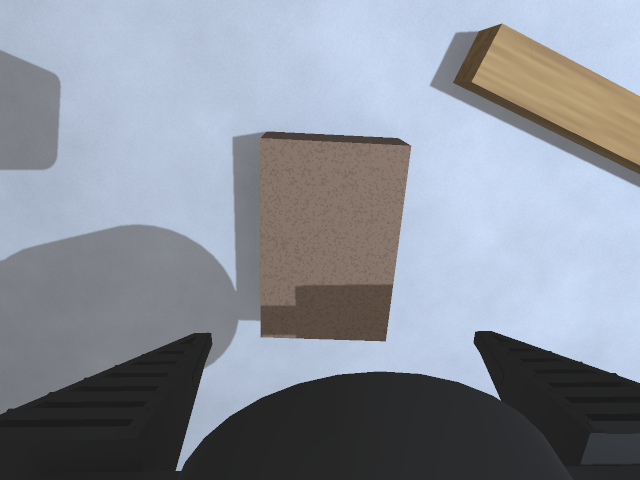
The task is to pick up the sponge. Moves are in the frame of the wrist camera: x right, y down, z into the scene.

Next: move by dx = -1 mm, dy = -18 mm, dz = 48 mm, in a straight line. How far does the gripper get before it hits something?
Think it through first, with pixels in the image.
Path of the gripper's tip: (343, 337) to (335, 269)
Height above the table: 78 mm to 27 mm
Nothing is in the way.
Answer: All the way

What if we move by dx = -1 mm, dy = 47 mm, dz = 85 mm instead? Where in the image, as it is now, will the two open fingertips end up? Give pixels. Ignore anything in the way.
(253, 387) and (412, 386)

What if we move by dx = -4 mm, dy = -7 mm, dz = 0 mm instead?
(198, 317) and (460, 316)

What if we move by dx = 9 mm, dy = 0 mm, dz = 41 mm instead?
(258, 314) and (457, 313)

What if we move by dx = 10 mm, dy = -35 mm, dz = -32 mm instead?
(215, 226) and (562, 226)

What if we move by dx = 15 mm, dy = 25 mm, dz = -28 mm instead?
(243, 464) and (577, 460)

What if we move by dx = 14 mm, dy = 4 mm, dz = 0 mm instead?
(256, 351) and (517, 349)

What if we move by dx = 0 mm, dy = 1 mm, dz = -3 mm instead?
(209, 344) and (477, 342)
